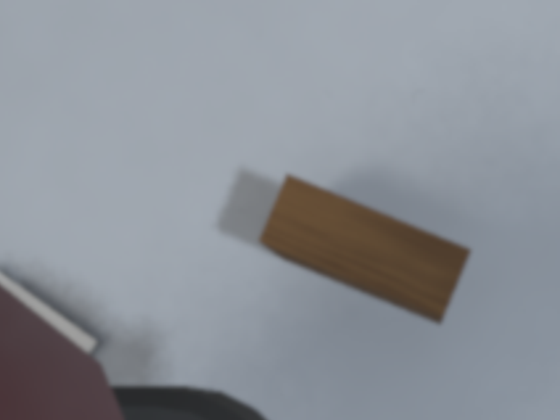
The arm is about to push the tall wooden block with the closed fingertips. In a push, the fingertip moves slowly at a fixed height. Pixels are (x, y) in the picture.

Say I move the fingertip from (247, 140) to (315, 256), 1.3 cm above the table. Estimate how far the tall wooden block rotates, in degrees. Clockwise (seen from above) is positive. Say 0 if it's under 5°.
-22
